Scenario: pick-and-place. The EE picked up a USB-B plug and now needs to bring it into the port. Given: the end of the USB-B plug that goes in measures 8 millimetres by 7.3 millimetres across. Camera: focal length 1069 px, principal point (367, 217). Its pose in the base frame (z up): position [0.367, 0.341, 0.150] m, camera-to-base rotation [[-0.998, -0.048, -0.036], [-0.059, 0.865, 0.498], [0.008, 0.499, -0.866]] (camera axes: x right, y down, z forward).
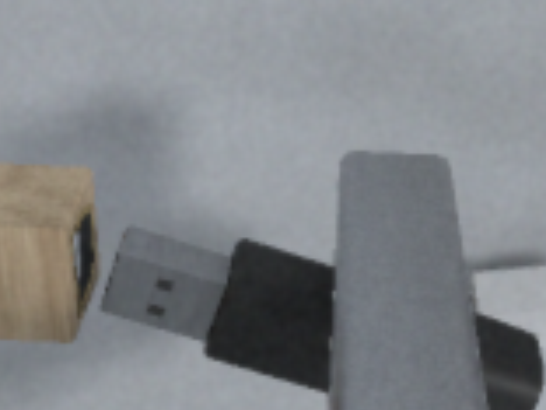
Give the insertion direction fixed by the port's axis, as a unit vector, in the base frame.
[1.00, 0.00, 0.00]
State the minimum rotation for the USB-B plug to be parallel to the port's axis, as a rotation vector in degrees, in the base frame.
[0, 0, 18]
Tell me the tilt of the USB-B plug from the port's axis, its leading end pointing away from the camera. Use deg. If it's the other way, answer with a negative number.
-9
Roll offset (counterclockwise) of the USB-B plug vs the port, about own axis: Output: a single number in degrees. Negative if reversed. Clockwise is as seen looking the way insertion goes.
1
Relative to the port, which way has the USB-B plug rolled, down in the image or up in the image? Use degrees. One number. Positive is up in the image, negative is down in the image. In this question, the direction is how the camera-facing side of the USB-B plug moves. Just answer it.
-1
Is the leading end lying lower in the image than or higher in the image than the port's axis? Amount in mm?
1 mm lower
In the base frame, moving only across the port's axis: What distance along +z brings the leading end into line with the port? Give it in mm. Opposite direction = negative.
2
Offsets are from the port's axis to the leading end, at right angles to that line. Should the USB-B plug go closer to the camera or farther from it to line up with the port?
Closer
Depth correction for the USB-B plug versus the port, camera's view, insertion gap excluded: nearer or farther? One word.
nearer
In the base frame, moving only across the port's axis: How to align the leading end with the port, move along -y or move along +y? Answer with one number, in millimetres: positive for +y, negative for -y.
-2
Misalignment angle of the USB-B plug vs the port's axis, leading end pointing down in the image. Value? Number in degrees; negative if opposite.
-15
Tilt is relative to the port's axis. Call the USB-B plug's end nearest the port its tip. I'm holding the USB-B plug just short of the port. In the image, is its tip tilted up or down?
Up
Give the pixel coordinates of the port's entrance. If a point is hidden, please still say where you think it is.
(84, 253)
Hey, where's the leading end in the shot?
(114, 262)
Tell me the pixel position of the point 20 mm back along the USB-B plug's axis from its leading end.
(290, 316)
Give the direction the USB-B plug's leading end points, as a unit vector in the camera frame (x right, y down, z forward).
[-0.93, -0.31, -0.18]
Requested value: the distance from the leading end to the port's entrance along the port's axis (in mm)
3
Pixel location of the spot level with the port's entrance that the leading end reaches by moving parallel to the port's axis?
(90, 261)
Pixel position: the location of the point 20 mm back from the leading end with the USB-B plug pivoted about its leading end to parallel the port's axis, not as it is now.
(300, 271)
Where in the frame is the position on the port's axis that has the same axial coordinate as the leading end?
(109, 254)
